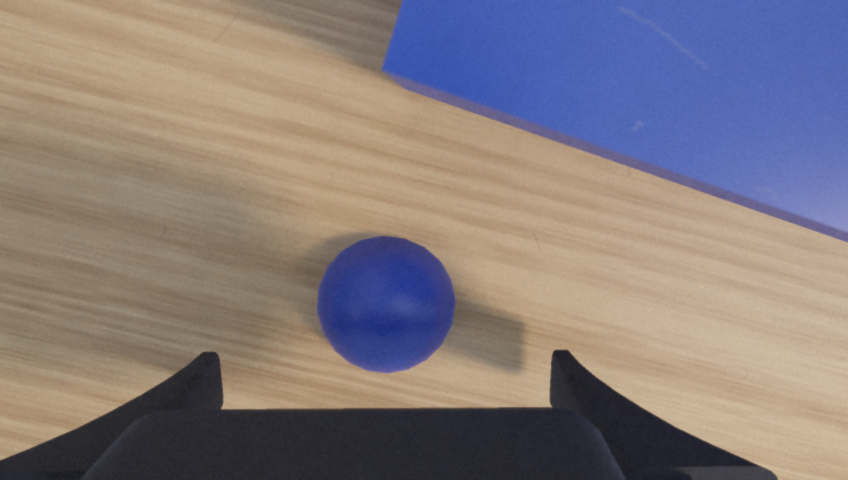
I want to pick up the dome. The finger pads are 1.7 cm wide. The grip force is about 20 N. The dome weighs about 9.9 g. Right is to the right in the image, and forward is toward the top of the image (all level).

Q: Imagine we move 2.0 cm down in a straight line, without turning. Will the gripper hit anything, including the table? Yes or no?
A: Yes
